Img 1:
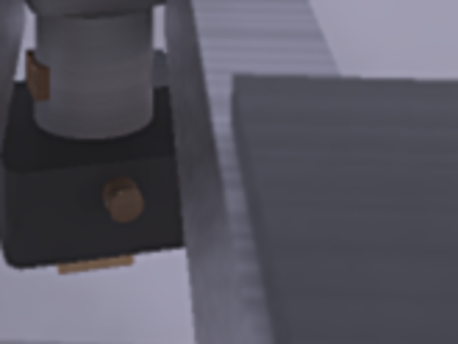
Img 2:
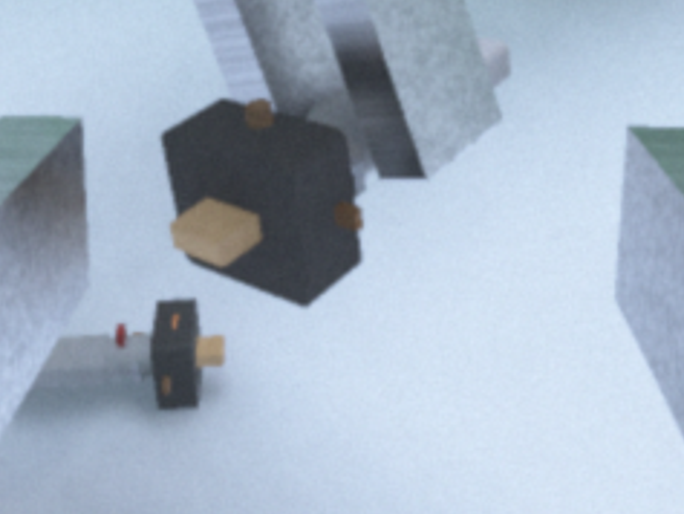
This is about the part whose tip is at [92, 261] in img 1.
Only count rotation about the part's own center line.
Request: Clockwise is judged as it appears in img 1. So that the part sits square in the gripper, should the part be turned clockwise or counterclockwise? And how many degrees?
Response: 16° clockwise

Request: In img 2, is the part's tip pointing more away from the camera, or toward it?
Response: Toward

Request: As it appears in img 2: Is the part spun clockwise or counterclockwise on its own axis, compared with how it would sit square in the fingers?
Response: Clockwise

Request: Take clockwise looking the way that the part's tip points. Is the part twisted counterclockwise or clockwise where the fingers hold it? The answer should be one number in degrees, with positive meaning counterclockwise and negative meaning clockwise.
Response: 16
